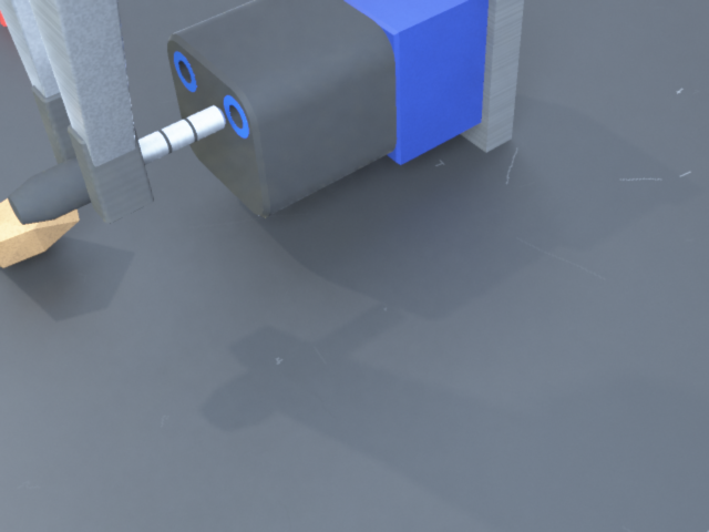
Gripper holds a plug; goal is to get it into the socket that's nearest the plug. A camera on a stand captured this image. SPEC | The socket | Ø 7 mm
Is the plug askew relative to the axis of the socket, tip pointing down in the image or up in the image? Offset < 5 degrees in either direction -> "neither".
neither
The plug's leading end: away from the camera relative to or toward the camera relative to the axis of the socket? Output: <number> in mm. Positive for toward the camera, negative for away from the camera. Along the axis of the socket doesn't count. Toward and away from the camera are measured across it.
1.6
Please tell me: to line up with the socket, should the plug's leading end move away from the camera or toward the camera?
Away
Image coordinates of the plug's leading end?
(221, 115)
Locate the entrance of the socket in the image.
(236, 116)
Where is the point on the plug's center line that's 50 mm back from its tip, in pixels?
(44, 197)
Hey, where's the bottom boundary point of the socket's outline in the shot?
(241, 128)
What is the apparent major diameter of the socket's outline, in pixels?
27 px
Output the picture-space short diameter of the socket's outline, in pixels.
9 px
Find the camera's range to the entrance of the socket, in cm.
26.0 cm
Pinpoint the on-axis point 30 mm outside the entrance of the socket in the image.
(135, 163)
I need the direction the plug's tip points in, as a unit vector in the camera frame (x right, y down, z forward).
[0.80, -0.46, 0.40]
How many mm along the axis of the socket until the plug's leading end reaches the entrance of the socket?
4.3 mm
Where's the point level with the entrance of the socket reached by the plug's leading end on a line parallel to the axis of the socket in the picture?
(235, 109)
